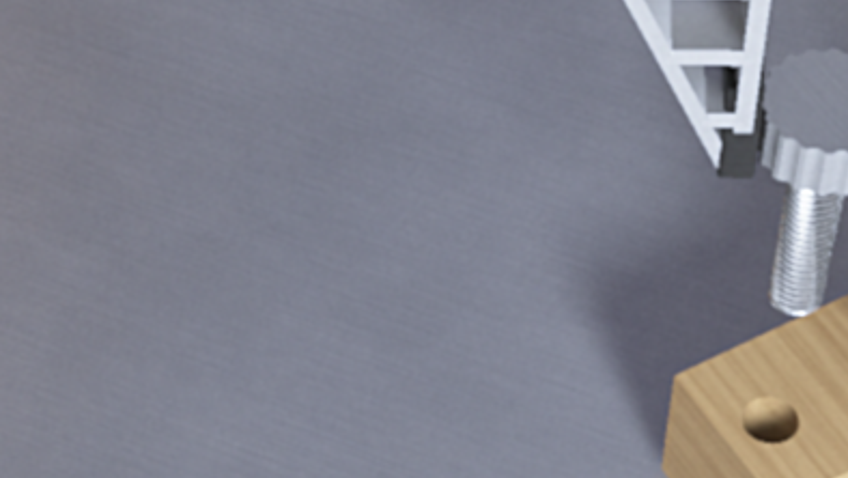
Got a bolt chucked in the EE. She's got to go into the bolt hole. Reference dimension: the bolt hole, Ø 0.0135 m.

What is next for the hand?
It's lined up and straight, so slide it straight in.
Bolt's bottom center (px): (795, 295)
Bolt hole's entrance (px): (770, 420)
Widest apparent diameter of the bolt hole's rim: 59 px
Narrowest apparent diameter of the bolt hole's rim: 46 px
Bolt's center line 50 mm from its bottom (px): (826, 131)
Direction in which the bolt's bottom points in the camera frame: [-0.03, 0.56, 0.83]
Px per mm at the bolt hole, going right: 4.4
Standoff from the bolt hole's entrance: 44.3 mm
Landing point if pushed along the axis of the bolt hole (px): (770, 420)
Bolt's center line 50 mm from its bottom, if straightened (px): (827, 132)
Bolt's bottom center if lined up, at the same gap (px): (794, 295)
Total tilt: 0.3°
